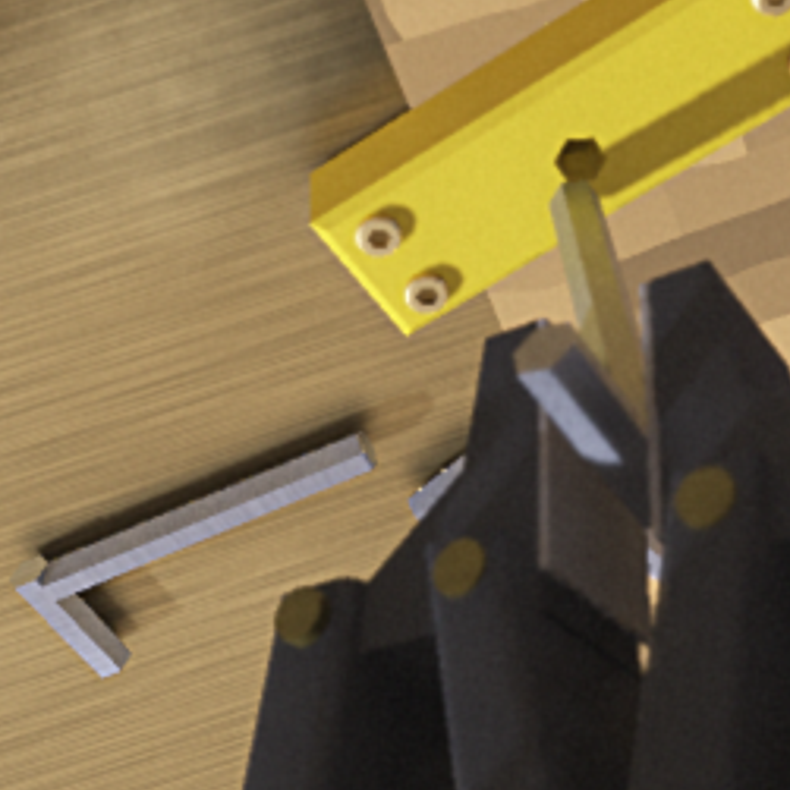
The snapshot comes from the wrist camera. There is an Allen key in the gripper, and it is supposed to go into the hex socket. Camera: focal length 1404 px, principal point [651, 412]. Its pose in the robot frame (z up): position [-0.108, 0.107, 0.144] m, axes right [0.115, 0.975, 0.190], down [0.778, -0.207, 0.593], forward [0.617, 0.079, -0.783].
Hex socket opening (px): [580, 160]
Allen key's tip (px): [574, 200]
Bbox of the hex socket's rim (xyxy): [554, 137, 606, 182]
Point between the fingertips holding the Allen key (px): [640, 352]
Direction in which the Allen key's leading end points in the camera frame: [-0.17, -0.60, 0.78]
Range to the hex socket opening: 14.9 cm
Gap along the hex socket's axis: 1.6 mm
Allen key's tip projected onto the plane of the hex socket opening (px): [571, 193]
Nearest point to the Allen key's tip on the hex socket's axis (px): [582, 167]
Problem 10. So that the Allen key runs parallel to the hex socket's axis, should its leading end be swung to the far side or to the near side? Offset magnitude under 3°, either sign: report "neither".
neither
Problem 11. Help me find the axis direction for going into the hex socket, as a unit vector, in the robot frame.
[0.00, 0.00, -1.00]
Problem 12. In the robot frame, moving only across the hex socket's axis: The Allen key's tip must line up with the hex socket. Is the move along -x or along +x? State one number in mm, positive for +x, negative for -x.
-3.6
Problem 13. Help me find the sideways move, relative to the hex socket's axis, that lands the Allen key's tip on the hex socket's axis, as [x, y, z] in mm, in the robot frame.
[-3.6, 1.5, 0.0]
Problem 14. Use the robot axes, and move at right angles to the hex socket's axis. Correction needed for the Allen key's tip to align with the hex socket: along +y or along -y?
+y
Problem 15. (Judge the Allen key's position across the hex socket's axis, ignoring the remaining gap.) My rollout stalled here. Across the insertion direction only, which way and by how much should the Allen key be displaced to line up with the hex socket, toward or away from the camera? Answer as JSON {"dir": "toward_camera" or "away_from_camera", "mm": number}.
{"dir": "toward_camera", "mm": 3.4}
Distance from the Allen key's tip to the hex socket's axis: 3.9 mm
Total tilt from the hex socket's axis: 1.2°
